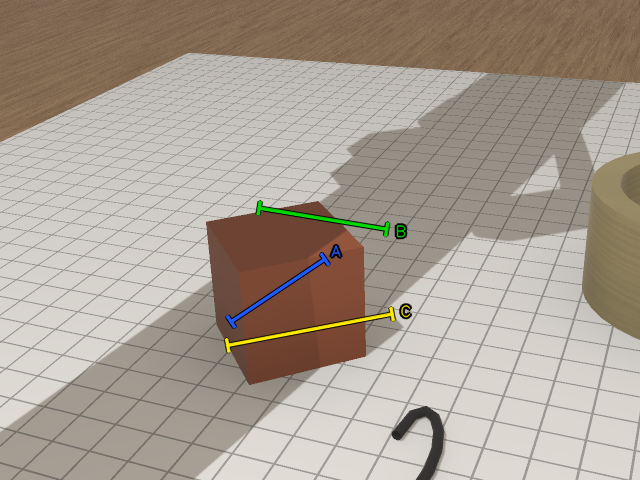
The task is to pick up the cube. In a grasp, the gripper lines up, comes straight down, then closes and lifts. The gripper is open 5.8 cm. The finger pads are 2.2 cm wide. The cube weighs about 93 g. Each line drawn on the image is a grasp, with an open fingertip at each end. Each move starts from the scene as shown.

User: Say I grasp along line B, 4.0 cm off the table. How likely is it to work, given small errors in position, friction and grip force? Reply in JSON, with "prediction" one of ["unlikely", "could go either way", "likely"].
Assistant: {"prediction": "unlikely"}

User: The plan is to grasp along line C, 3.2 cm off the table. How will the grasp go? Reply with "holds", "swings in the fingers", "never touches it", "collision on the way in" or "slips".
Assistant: never touches it

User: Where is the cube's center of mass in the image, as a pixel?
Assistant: (285, 288)
